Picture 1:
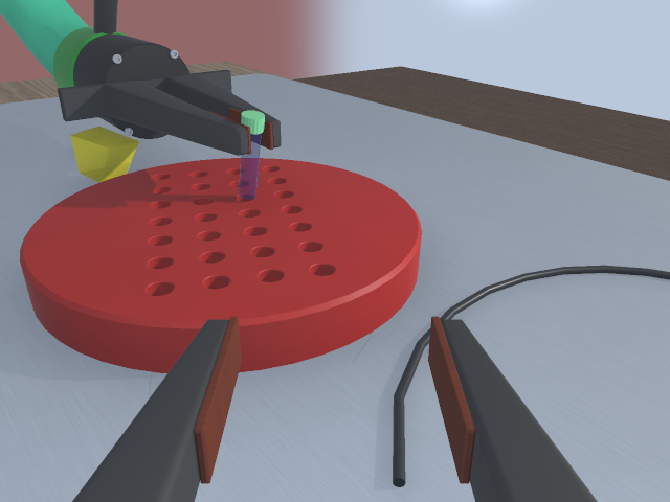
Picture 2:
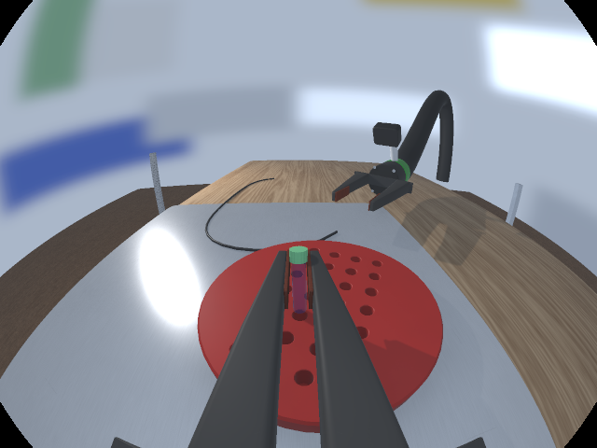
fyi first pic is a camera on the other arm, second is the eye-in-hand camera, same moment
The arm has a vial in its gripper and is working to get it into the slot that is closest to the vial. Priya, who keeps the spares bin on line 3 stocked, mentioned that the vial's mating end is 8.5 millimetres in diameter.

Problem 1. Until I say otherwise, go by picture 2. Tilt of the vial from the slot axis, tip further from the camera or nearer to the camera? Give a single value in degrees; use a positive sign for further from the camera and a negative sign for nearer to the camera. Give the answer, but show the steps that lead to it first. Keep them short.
If it were straight, the vial would be seen about 43° from end-on
It's seen about 54° from end-on
Its top leans 54 - 43 = 11° further from the camera, so its tip points nearer to the camera
=> -11
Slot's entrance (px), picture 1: (244, 197)
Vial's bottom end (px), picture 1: (247, 195)
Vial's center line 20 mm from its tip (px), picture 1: (250, 159)
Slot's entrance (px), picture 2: (299, 315)
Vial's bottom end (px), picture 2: (299, 310)
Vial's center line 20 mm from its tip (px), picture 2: (299, 283)
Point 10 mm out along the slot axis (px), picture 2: (299, 304)
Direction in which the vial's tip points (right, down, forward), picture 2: [0.02, 0.97, 0.23]
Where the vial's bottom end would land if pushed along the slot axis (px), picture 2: (299, 311)
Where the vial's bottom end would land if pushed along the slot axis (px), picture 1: (247, 199)
